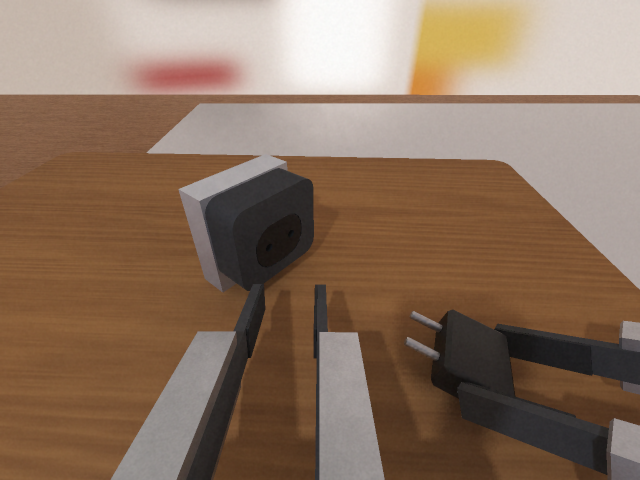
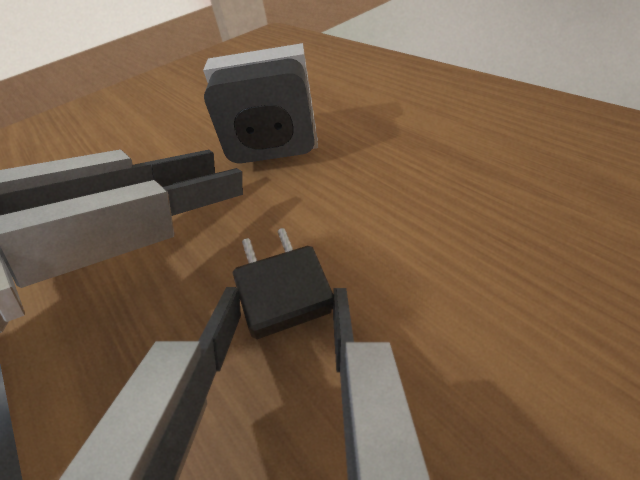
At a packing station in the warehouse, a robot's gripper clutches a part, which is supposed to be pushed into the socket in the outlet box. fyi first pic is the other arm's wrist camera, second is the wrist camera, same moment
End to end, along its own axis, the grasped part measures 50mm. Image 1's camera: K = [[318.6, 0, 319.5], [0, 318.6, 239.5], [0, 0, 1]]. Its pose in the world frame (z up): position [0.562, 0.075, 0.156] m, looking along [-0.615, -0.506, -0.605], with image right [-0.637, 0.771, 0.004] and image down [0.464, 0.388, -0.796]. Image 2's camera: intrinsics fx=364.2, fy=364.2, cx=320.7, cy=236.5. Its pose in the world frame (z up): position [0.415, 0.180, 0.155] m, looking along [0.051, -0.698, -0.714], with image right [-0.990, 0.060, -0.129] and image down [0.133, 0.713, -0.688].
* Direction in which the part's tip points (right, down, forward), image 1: [-0.89, -0.43, 0.15]
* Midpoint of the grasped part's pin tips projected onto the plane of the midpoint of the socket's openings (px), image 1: (283, 254)
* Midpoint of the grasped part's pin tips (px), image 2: (263, 235)
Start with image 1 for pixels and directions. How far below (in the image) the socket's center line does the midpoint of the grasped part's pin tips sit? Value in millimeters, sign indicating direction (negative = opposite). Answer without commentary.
+6.9
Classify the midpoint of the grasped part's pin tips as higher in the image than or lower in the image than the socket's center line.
Lower
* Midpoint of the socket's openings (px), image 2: (264, 128)
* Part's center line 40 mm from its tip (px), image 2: (287, 302)
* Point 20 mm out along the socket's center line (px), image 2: (262, 144)
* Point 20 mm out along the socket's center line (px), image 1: (304, 253)
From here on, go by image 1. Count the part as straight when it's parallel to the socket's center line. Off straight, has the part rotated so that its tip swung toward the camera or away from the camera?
Toward the camera
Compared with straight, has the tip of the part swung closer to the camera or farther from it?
closer
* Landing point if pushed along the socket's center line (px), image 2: (270, 143)
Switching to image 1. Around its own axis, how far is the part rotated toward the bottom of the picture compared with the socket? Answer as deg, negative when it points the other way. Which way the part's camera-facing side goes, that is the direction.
-7
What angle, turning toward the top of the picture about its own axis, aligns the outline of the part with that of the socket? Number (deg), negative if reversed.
-7
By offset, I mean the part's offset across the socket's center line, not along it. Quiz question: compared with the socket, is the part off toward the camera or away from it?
Away from it
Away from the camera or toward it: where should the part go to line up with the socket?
Toward it
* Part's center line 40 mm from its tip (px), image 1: (484, 365)
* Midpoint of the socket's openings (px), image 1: (280, 240)
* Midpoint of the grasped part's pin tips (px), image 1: (408, 326)
